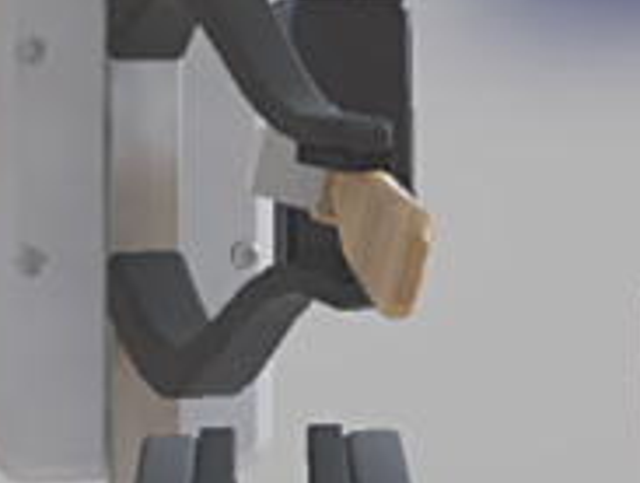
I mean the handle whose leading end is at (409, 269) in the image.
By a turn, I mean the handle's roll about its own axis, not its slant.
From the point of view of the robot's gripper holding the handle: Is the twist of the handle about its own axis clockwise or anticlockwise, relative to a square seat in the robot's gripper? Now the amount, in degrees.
Anticlockwise, 14°
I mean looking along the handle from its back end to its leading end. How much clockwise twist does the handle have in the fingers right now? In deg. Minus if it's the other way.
-14
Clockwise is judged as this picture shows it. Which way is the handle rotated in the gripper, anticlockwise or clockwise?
Clockwise
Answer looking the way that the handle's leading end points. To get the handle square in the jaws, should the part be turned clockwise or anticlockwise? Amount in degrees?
Clockwise, 14°
